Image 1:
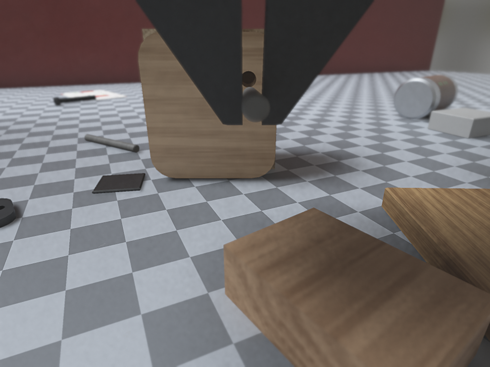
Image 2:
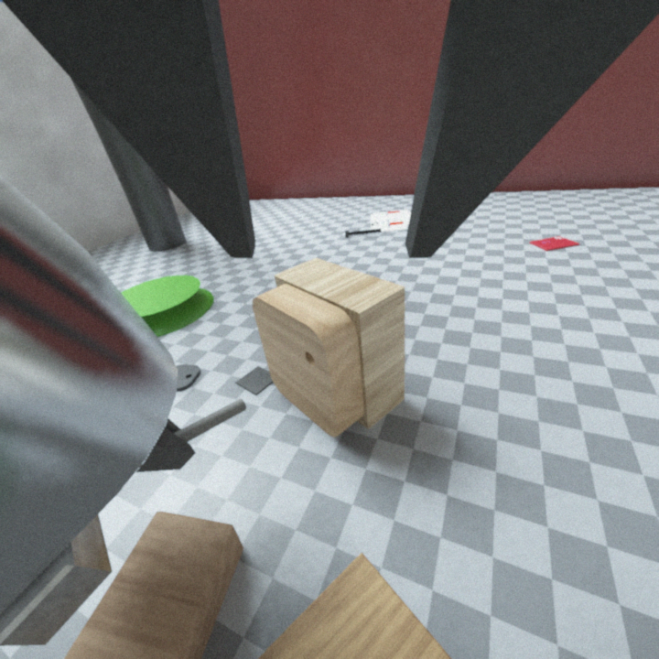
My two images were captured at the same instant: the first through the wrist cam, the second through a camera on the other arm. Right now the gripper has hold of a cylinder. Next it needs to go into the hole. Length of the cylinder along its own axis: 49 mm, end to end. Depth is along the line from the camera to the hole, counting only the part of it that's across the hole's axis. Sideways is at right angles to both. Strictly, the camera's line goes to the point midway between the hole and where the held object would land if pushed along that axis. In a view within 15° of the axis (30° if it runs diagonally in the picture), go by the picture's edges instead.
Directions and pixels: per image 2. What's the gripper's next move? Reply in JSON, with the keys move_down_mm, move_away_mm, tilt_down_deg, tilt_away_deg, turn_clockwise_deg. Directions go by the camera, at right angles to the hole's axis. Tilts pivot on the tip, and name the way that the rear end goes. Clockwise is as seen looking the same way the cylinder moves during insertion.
{"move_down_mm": -1.5, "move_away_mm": -1.1, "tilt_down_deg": 3, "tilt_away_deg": 3, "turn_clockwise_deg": 0}
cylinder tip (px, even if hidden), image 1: [250, 94]
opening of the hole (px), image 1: [248, 79]
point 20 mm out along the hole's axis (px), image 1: [249, 84]
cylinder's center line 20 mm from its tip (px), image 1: [251, 98]
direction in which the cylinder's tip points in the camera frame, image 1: [-0.01, -0.32, 0.95]
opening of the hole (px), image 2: [309, 358]
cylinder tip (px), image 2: [243, 403]
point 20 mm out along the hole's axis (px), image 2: [269, 383]
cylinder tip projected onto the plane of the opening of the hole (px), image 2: [310, 362]
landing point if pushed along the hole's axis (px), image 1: [248, 84]
